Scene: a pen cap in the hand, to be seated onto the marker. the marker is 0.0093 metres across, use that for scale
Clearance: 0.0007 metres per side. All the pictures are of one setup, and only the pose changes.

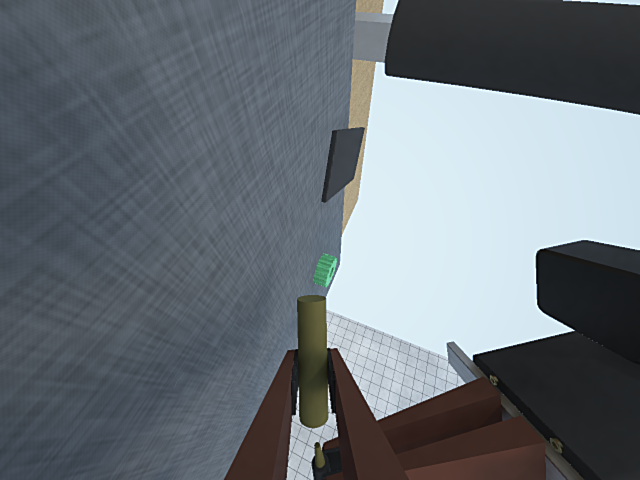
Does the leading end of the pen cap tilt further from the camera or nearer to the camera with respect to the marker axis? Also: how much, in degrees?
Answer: Nearer, 11 degrees
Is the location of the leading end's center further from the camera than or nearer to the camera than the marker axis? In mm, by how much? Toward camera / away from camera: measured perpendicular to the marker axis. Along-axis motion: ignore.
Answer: Further, 6 mm
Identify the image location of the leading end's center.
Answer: [313, 417]
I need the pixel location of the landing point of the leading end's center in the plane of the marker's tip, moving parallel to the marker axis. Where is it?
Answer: [316, 432]
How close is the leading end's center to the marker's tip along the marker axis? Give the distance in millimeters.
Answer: 9 mm

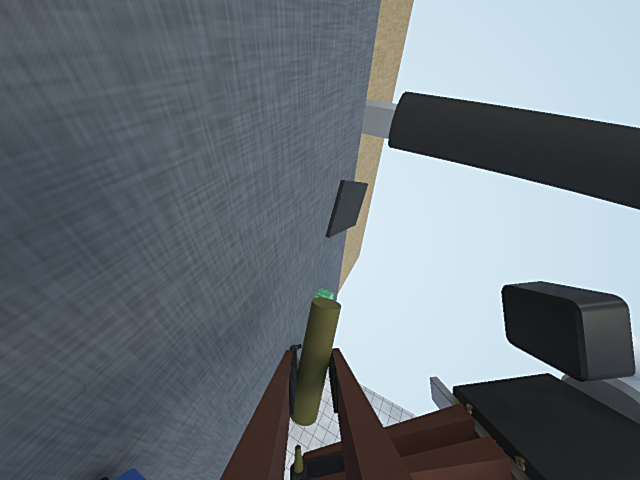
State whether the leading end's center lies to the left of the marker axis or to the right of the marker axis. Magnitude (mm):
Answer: Right, 3 mm
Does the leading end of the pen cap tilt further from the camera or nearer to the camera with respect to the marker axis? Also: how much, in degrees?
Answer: Further, 7 degrees
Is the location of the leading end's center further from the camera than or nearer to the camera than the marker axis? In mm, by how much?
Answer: 0 mm
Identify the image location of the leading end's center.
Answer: [303, 414]
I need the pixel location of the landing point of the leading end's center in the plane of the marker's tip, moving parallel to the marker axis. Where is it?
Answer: [303, 446]
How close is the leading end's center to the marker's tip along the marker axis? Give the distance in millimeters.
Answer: 16 mm

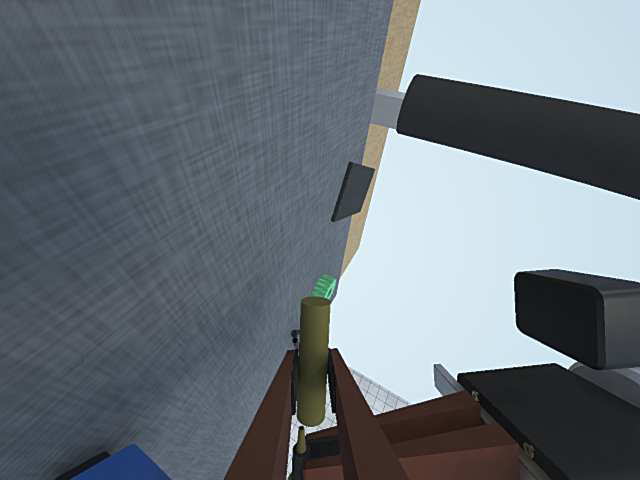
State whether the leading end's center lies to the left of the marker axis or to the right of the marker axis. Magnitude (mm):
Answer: Right, 5 mm
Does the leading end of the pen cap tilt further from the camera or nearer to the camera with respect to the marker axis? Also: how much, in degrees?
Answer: Further, 3 degrees
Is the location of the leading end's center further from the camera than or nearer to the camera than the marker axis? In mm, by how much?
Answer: Further, 2 mm
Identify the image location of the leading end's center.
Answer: [310, 415]
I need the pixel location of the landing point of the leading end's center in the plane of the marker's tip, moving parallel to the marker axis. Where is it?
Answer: [310, 424]
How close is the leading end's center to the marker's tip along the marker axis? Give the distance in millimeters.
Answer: 5 mm

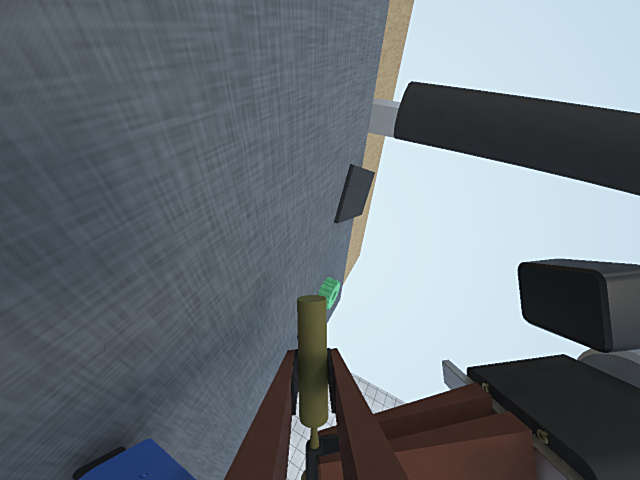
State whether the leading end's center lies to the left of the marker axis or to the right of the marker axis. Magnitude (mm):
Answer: 0 mm
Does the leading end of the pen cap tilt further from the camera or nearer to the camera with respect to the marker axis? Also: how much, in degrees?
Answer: 0 degrees
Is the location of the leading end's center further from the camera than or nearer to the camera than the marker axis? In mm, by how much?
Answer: 0 mm
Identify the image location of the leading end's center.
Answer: [313, 417]
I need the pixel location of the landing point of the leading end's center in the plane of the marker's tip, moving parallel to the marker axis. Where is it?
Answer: [313, 422]
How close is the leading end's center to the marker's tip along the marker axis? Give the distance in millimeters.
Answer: 3 mm

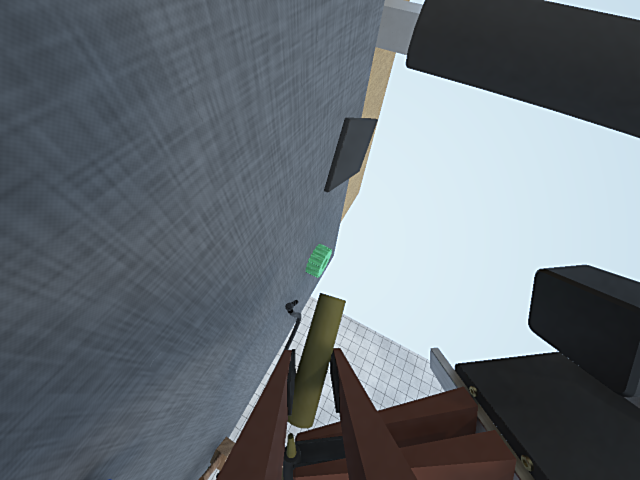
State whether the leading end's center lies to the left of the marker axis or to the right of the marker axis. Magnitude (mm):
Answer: Right, 4 mm
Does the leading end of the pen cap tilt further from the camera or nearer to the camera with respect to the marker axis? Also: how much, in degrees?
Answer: Nearer, 27 degrees
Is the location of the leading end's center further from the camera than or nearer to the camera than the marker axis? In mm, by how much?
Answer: Further, 1 mm
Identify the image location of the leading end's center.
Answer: [298, 419]
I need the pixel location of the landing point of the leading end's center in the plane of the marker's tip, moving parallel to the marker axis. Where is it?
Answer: [298, 433]
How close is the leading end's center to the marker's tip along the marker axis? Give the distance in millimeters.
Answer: 8 mm

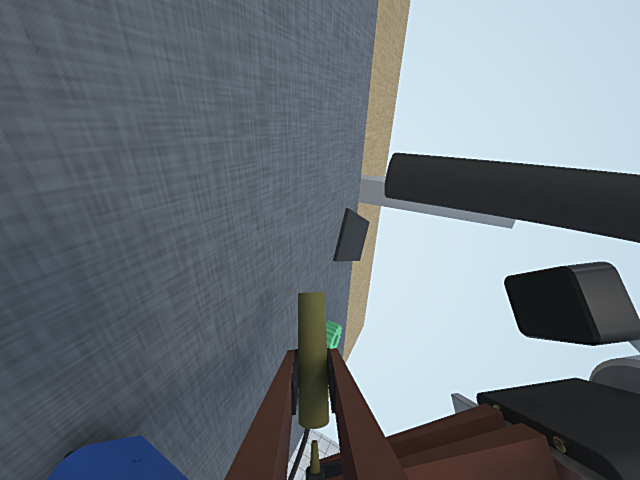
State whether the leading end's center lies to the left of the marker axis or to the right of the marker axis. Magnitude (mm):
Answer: 0 mm
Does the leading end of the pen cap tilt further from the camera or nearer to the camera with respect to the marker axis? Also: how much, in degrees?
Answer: 0 degrees
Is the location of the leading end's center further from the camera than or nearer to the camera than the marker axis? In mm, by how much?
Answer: 0 mm
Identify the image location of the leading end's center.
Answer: [314, 422]
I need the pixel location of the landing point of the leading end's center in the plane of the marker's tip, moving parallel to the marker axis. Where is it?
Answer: [314, 441]
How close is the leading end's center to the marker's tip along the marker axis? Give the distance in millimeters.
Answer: 8 mm

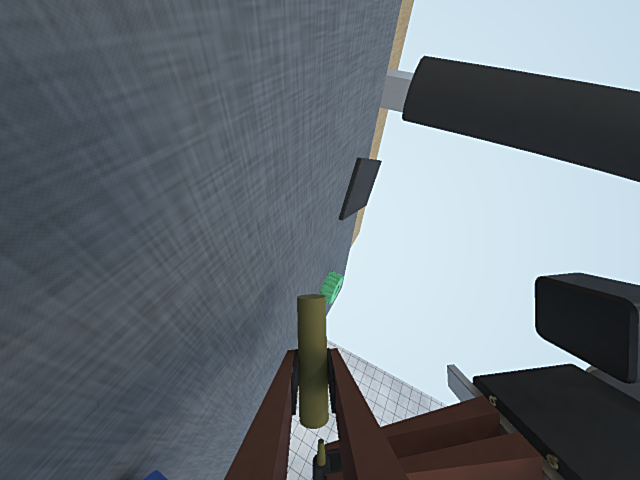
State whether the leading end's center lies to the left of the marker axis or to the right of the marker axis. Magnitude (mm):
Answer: Left, 3 mm
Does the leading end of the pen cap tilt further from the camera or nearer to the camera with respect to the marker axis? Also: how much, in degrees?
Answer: Nearer, 10 degrees
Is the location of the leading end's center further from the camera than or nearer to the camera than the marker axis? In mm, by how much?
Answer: 0 mm
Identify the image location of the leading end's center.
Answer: [314, 418]
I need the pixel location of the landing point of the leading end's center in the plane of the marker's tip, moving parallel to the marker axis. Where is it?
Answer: [314, 440]
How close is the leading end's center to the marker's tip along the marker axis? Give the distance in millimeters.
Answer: 12 mm
